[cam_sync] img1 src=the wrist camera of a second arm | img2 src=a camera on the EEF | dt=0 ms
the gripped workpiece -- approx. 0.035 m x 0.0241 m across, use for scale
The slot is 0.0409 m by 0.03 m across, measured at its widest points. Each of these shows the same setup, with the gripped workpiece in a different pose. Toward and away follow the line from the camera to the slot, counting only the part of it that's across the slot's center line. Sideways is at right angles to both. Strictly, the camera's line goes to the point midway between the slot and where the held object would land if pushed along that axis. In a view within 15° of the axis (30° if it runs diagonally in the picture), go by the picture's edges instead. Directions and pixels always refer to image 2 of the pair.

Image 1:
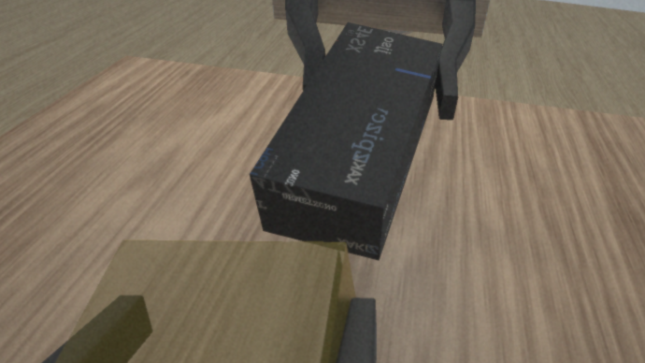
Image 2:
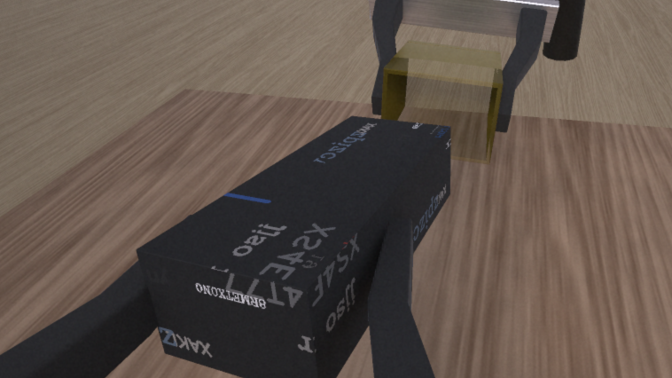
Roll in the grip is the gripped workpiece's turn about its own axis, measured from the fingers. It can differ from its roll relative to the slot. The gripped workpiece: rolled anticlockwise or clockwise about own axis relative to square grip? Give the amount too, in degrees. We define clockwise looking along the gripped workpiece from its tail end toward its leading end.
0°
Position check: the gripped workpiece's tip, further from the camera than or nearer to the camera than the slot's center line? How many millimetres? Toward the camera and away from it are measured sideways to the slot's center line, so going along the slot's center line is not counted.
further, 7.5 mm
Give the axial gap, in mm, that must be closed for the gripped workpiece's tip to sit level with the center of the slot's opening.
23.7 mm

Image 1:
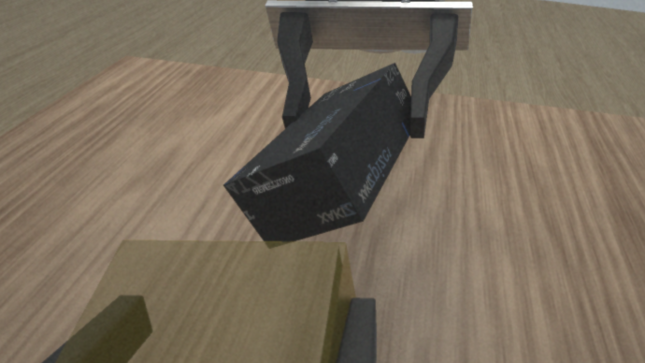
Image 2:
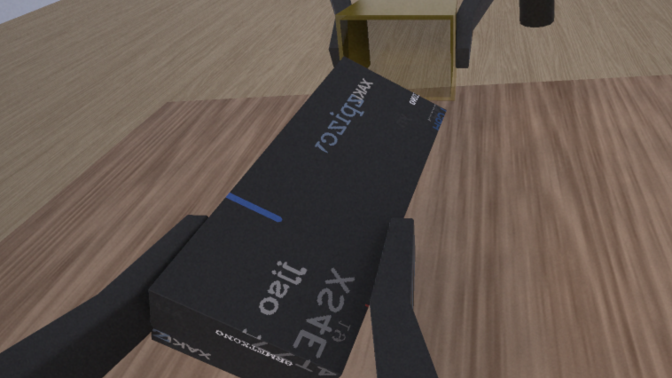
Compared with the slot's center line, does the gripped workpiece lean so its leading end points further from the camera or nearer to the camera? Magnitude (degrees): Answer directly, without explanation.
nearer, 18°
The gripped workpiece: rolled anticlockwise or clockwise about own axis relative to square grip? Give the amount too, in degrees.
clockwise, 26°
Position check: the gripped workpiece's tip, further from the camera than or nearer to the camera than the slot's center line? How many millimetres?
further, 7.0 mm
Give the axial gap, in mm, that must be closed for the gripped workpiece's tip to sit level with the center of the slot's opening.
32.2 mm

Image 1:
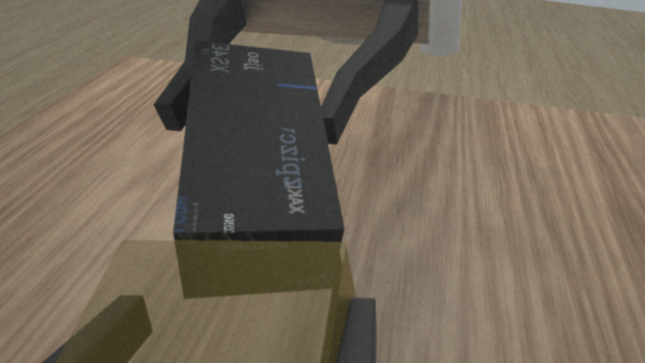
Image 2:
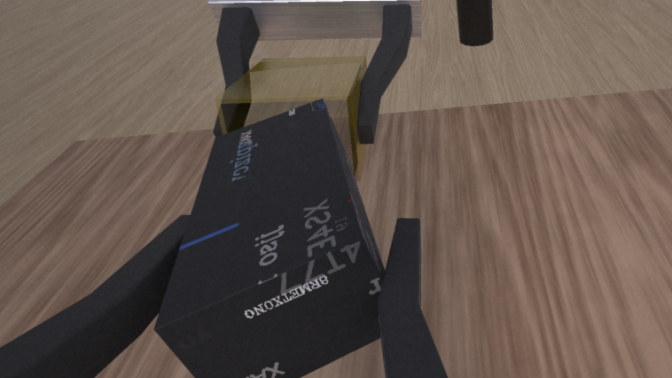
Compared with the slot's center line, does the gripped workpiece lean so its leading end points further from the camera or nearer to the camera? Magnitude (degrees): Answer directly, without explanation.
further, 9°
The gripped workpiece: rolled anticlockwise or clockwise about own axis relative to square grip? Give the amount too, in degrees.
anticlockwise, 15°
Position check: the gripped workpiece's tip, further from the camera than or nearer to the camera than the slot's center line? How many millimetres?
nearer, 0.1 mm
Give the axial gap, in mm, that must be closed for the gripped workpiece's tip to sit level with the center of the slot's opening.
5.3 mm

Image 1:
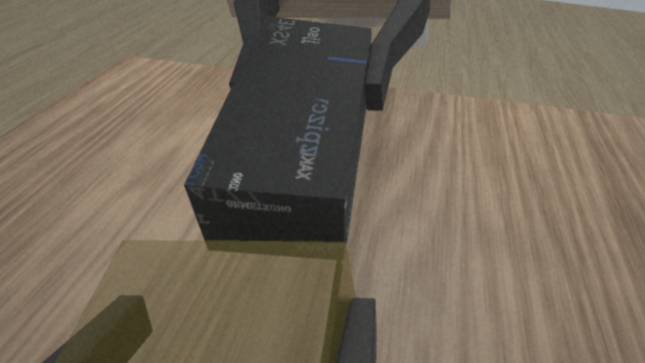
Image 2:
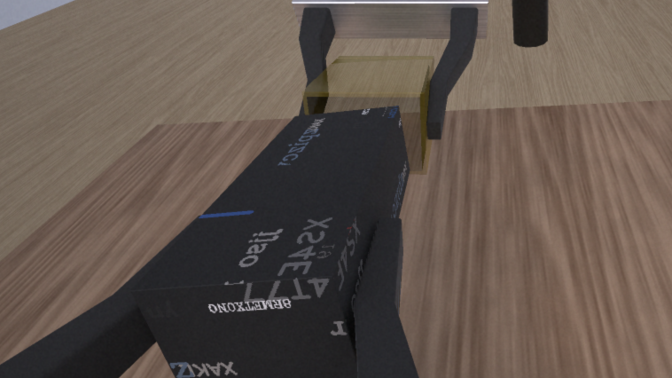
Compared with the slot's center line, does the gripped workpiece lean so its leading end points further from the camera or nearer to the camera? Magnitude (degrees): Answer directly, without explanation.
0°
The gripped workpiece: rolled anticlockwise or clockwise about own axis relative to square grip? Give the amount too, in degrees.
anticlockwise, 7°
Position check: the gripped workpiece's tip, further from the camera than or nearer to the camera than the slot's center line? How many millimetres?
nearer, 2.4 mm
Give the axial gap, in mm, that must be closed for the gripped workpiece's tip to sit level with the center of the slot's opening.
14.4 mm
